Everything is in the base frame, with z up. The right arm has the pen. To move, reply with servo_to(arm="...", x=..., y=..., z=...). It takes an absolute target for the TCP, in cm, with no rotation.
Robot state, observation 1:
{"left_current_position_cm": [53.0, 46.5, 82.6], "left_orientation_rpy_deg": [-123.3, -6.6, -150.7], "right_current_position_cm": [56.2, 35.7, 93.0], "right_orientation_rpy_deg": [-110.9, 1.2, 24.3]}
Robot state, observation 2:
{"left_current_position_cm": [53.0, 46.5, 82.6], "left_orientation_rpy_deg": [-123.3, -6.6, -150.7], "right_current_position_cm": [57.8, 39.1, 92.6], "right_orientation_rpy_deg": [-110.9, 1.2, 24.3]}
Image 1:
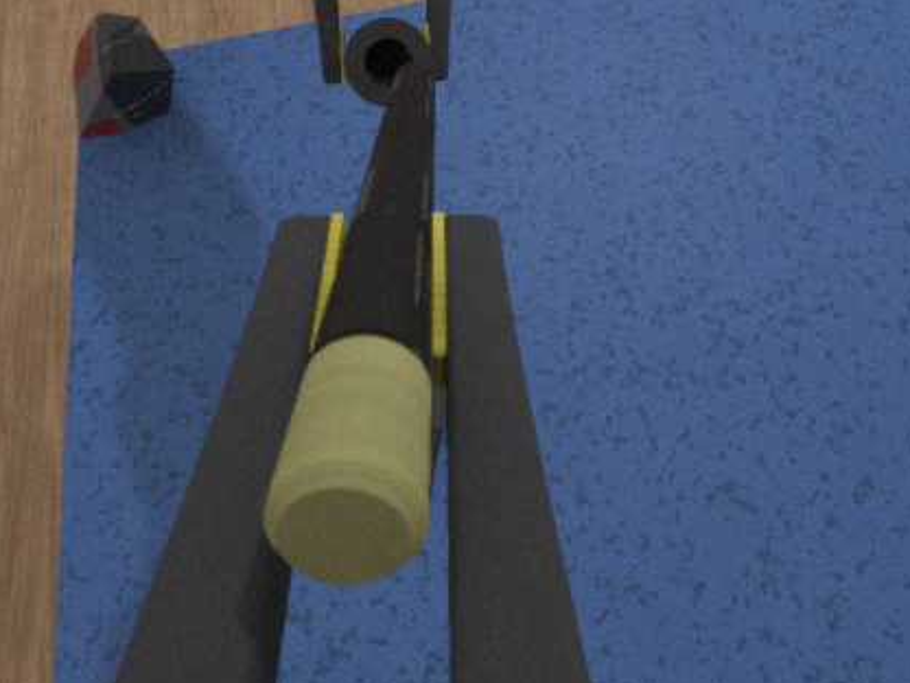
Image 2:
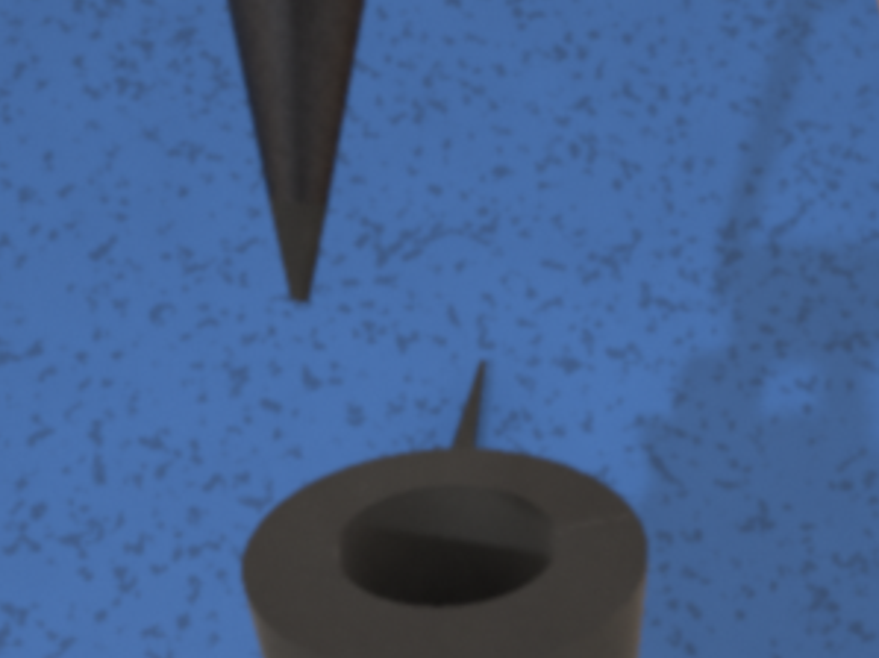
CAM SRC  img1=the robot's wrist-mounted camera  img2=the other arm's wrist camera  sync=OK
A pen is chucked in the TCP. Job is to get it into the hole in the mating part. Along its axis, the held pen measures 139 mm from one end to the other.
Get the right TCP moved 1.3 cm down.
servo_to(arm="right", x=57.8, y=39.1, z=91.3)
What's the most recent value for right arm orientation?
[-110.9, 1.2, 24.3]
